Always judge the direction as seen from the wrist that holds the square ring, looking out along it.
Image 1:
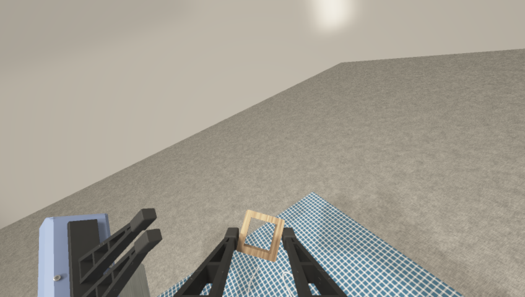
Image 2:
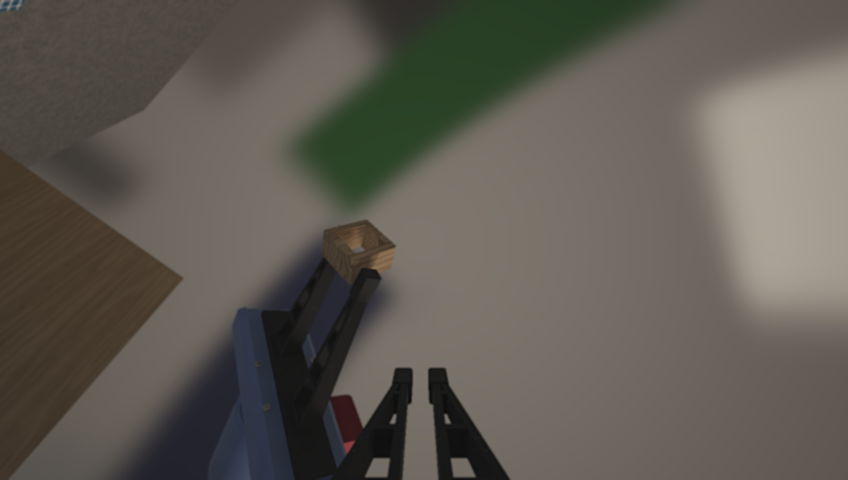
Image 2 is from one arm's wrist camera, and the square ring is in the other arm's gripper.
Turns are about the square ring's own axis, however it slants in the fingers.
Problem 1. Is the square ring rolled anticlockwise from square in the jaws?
no
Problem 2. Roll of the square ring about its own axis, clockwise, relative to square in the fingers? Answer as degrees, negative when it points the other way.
+15
